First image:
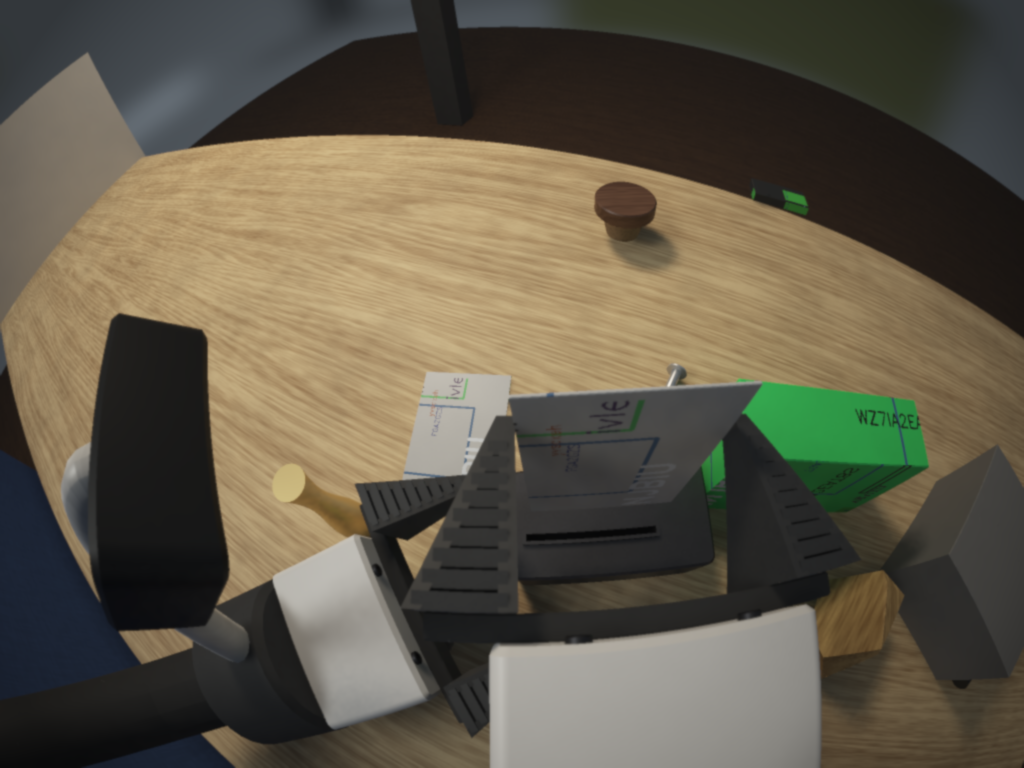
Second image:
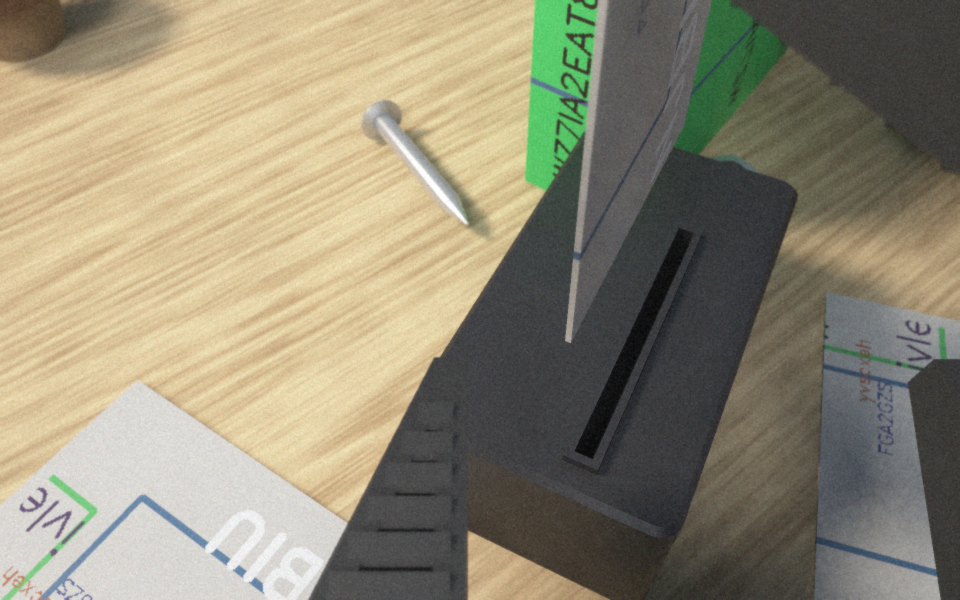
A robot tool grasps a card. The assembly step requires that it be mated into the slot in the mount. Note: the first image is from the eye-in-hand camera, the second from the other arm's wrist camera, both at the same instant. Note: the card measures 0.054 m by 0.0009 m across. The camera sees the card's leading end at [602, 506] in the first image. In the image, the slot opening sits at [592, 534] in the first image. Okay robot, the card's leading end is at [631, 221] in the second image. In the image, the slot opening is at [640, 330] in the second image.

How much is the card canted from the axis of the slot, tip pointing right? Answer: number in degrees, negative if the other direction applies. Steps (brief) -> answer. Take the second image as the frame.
Tip at [631, 221]
30 mm back along its center line: [658, 64]
If it were straight, that would be at [664, 65]
The difference has a component of 6.1 px left
At about 7.57 px/mm, that's 6.1 / 7.57 = 0.8 mm
Its rear end leans asin(0.8 / 30) = 2° that way, so its tip points right
Answer: 2
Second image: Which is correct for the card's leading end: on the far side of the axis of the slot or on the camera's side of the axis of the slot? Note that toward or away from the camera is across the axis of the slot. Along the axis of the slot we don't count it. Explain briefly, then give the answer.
Tip at [631, 221], slot at [640, 330]
Gap along the axis ≈ 23.7 mm
Pushed straight in, it lands at [612, 309]
Its miss has a component of 14.2 px away from the camera
Scale that way ≈ 4.24 px/mm
Offset = 14.2 / 4.24 = 3.3 mm
Answer: Far side
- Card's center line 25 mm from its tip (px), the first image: [610, 486]
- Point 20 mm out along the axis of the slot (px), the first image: [596, 525]
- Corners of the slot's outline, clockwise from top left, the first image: [525, 533], [655, 525], [656, 532], [526, 541]
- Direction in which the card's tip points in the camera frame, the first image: [0.09, 0.53, 0.84]
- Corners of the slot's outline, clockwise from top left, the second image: [678, 227], [694, 232], [592, 459], [574, 451]
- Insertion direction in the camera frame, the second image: [0.00, 0.62, 0.79]
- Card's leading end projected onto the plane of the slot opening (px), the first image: [596, 519]
